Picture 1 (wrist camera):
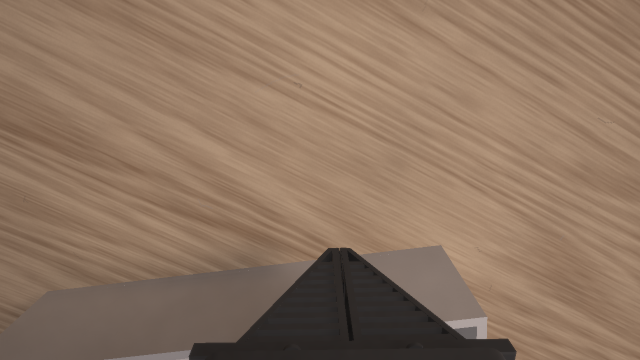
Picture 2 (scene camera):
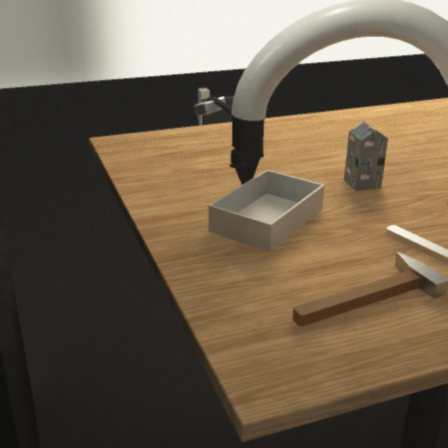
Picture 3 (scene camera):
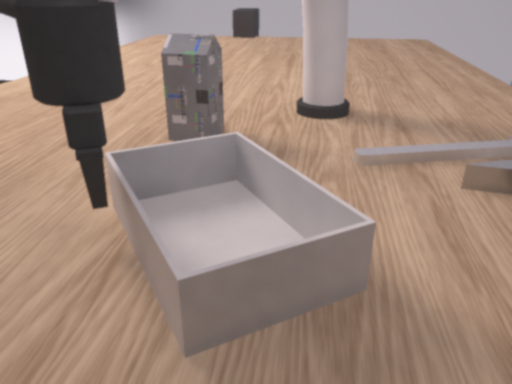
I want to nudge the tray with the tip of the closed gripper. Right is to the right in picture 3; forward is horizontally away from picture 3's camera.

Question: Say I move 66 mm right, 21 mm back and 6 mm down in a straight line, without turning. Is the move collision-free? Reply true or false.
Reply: false
